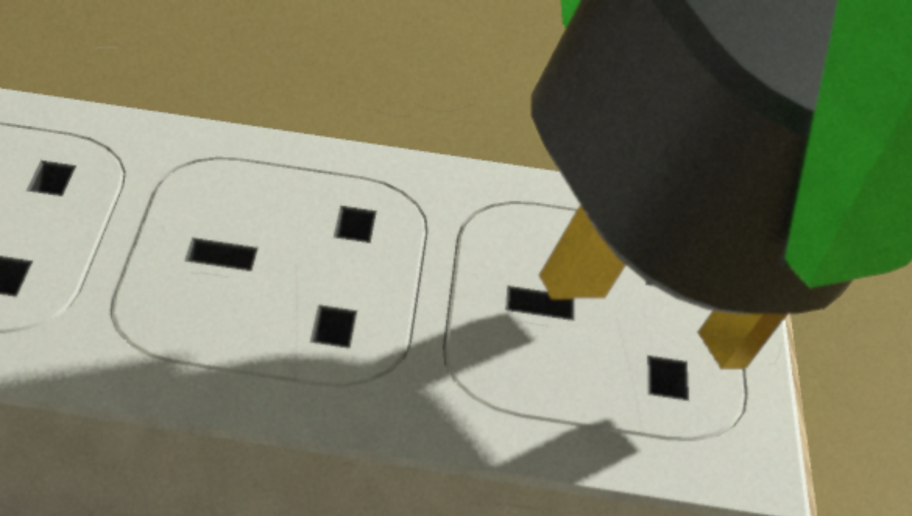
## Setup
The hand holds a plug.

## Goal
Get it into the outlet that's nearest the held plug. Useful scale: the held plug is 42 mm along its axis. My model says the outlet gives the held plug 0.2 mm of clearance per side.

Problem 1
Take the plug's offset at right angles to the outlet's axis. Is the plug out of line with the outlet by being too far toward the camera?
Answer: Yes
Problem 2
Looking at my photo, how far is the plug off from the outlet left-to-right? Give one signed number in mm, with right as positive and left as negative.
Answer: +2.1 mm
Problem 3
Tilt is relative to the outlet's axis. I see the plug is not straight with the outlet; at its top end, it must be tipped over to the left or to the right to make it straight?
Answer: It must be tipped to the left.
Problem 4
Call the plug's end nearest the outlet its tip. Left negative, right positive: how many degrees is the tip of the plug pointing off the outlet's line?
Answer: -14.1°
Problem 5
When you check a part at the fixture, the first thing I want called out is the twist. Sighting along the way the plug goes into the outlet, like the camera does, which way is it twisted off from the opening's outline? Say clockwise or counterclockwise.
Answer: counterclockwise
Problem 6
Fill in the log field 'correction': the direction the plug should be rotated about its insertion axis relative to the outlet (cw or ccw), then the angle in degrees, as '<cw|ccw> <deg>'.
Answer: cw 28.3
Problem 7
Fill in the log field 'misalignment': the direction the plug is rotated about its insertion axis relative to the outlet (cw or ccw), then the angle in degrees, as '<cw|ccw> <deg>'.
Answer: ccw 28.3
